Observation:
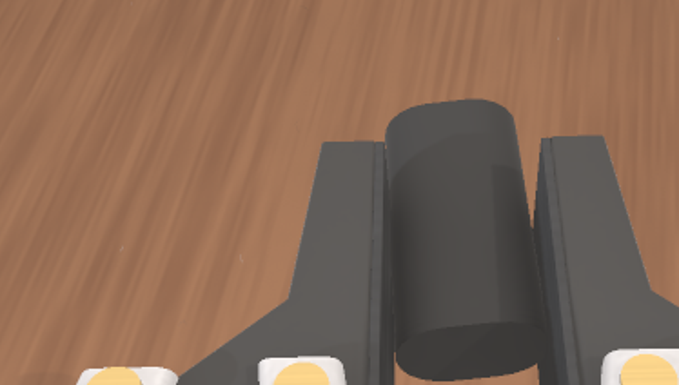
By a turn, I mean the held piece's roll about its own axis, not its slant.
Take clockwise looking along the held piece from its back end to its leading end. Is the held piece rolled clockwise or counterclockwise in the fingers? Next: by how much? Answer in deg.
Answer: Counterclockwise, 4 deg
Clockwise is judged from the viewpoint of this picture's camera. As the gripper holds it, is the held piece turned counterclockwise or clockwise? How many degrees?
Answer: Counterclockwise, 4 deg
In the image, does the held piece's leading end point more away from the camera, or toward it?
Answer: Away
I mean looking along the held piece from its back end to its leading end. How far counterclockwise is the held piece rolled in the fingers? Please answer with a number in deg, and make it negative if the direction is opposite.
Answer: 4
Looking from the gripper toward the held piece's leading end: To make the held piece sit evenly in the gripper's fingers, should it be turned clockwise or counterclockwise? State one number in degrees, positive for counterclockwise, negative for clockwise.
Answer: -4
